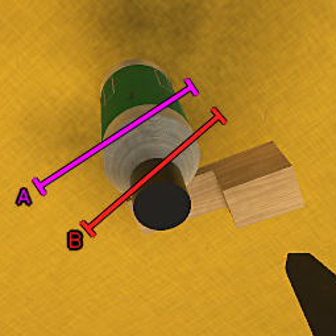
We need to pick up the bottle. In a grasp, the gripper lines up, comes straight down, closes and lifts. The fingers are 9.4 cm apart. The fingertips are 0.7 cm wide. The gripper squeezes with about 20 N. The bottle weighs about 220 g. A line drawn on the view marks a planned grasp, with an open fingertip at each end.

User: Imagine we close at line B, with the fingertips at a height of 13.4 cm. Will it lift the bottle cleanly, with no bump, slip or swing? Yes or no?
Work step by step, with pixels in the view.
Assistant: Open fingertips: (87, 228) and (218, 115)
Way in: clear.
The fingers overlap it by 2.2 cm from their tips.
Width at the pads: 2.7 cm
Once gripped, the pads press on it head-on.
Weight: about 220 g
Center of mass: (143, 127), 0.6 cm horizontally from the middle of where it's gripped
The pads can hold that.
Answer: Yes
